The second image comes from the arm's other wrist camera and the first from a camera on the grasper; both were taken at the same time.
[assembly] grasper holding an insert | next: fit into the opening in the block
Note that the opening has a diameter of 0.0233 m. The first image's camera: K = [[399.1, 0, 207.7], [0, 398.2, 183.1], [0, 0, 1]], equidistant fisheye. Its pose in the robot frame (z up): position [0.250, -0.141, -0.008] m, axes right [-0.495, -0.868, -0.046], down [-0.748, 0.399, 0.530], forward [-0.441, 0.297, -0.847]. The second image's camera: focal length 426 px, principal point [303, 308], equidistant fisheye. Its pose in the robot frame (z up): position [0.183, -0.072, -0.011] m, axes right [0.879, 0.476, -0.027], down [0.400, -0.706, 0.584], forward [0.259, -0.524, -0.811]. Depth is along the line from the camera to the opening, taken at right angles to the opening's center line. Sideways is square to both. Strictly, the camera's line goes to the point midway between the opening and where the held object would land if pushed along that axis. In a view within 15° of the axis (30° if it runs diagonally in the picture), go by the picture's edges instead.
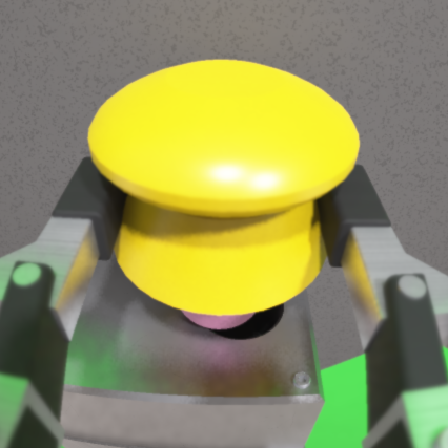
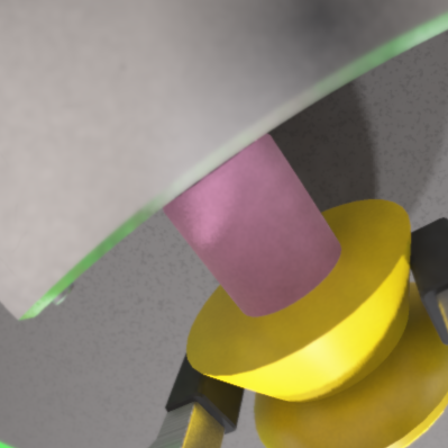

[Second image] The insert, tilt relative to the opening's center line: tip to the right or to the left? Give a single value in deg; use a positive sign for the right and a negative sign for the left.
2
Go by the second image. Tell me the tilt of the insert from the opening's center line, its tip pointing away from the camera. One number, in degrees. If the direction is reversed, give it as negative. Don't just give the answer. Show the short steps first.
Tip at [211, 166]
50 mm back along its center line: [348, 358]
If it were straight, that would be at [354, 350]
The difference has a component of 2.8 px nearer to the camera
At about 2.72 px/mm, that's 2.8 / 2.72 = 1.0 mm
Its back end leans asin(1.0 / 50) = 1° that way, so its tip points further from the camera
=> 1
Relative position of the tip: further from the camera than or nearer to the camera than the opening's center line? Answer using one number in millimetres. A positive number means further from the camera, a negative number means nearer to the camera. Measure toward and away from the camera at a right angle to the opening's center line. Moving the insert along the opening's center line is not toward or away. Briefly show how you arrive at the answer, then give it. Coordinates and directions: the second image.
The second image: tip at [211, 166], opening at [176, 172]
The first image: tip at [218, 297], opening at [240, 304]
Let g be the gap along the axis, d the offset away from the second image's camera, and s the offset to the right in the second image
s ≈ 5.6 mm
In the second image it looks 3.1 mm out along the axis: 1.0 g - 0.06 d = 3.1
In the first image it looks 1.7 mm out along the axis: 0.65 g + 0.71 d + 0.26 s = 1.7
Solving: g = 3.0 mm, d = -2.4 mm
=> -2.4
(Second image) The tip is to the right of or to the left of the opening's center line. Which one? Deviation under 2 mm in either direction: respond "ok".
right
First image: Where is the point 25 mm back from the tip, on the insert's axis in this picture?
[221, 230]
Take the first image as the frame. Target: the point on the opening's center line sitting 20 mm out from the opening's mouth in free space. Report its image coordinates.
[242, 252]
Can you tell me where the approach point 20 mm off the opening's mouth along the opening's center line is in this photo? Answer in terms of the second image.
[242, 253]
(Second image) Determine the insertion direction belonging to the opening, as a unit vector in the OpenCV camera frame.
[-0.55, -0.69, -0.48]
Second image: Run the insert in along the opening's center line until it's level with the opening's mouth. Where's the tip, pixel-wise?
[201, 153]
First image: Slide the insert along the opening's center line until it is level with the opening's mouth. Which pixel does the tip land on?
[218, 304]
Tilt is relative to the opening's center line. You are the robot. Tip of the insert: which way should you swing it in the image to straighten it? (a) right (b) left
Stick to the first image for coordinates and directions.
a
